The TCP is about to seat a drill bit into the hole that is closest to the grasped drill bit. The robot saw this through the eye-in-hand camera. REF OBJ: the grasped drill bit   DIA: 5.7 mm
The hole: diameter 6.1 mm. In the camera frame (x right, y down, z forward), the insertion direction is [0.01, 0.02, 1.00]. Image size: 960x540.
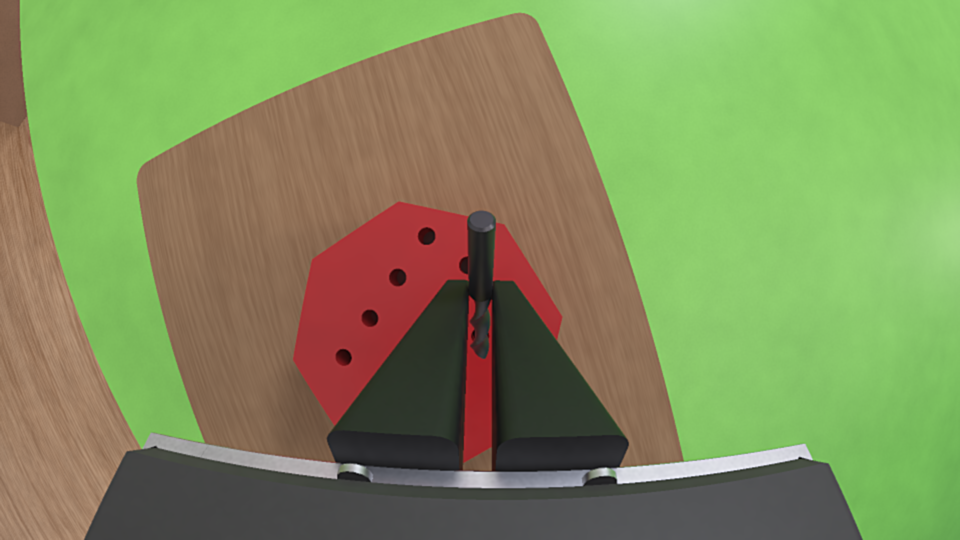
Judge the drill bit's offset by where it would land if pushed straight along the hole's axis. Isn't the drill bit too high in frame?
No
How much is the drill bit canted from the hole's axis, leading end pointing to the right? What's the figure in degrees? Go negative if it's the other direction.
-0.9
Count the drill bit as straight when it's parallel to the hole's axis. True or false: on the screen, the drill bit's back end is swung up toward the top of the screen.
True
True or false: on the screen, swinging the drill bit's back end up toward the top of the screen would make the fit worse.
True
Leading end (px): (479, 351)
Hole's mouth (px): (480, 336)
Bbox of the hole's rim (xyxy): [471, 327, 489, 345]
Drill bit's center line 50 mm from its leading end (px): (481, 246)
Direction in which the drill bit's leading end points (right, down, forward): [-0.01, 0.59, 0.81]
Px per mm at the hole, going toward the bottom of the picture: 3.0
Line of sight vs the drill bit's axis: 26.1 degrees
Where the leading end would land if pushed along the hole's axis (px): (479, 344)
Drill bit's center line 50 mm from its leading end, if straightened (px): (476, 392)
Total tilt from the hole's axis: 35.1 degrees
